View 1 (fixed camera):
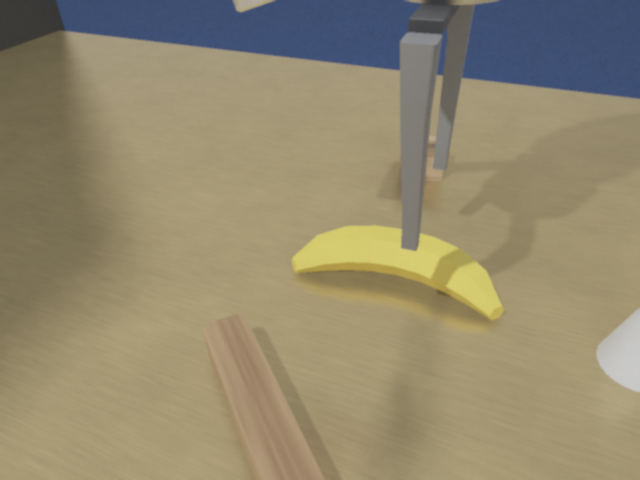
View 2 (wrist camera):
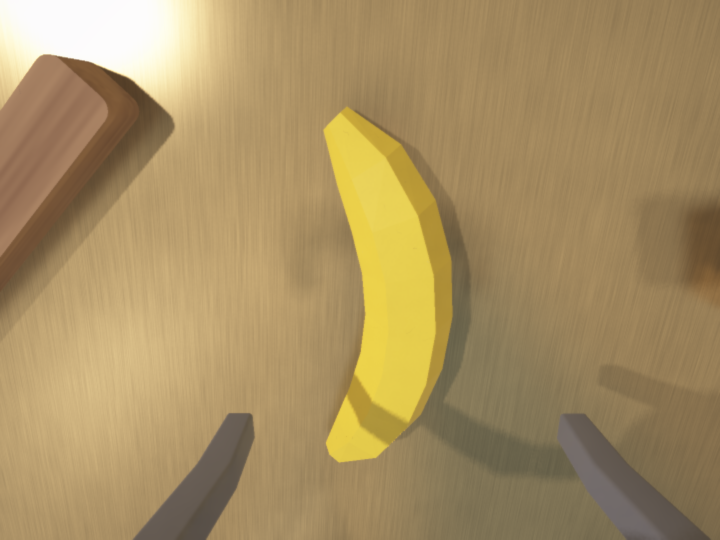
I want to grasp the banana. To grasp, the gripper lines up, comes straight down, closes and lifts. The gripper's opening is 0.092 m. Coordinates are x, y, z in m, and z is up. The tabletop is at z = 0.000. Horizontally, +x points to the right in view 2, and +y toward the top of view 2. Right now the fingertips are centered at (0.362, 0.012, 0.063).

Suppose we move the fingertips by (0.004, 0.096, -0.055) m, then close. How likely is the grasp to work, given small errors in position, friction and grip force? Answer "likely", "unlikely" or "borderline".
unlikely
